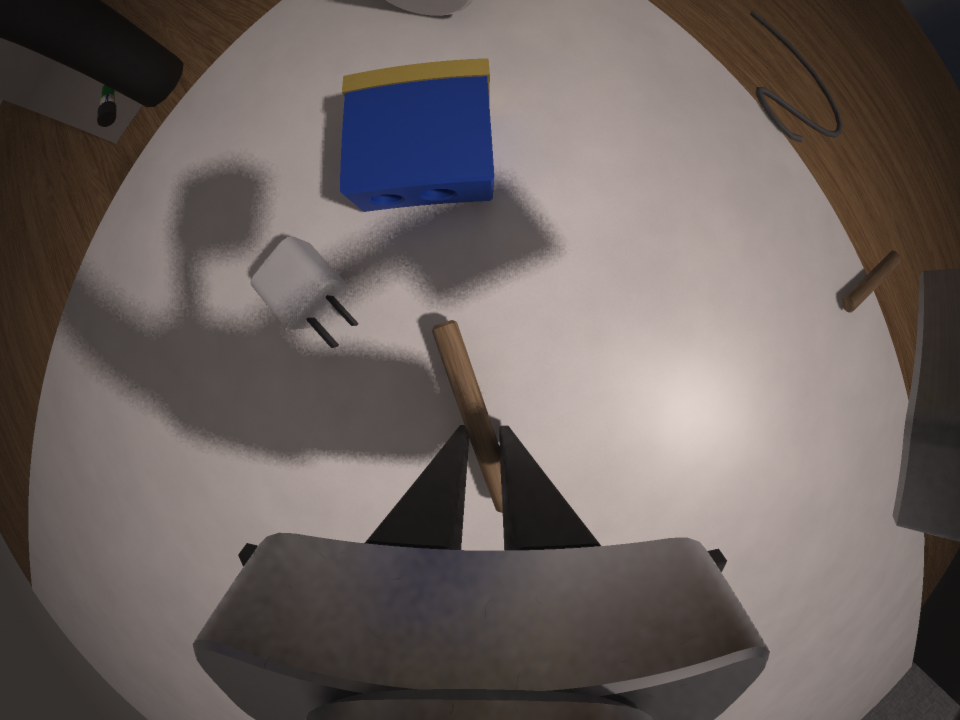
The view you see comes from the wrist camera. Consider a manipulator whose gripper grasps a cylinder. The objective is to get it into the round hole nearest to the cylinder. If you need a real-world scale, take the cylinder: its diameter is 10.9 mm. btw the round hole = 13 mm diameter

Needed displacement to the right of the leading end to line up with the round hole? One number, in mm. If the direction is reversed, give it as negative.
+1

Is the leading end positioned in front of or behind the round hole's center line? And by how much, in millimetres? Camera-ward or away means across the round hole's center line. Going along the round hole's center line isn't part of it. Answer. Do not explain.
6 mm behind

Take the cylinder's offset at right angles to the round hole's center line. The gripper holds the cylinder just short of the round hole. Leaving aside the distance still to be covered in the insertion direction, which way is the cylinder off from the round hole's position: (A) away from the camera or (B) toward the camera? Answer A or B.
A

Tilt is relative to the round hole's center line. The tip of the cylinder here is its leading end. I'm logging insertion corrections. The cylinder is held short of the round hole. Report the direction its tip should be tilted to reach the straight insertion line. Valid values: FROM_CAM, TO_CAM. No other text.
TO_CAM

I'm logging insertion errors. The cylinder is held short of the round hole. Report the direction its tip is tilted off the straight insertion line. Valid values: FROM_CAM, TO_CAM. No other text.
FROM_CAM

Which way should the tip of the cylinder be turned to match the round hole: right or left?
Right

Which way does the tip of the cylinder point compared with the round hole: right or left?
Left

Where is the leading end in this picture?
(443, 322)

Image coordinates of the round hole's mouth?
(438, 195)

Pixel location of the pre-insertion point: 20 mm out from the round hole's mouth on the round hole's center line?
(440, 242)

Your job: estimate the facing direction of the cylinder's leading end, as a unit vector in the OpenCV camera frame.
[-0.32, -0.94, -0.10]

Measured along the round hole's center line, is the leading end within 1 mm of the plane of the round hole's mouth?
no

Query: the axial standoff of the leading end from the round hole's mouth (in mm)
52

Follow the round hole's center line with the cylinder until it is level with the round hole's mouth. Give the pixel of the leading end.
(437, 199)

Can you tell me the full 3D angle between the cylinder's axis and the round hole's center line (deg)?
16

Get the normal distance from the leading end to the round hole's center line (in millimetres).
6
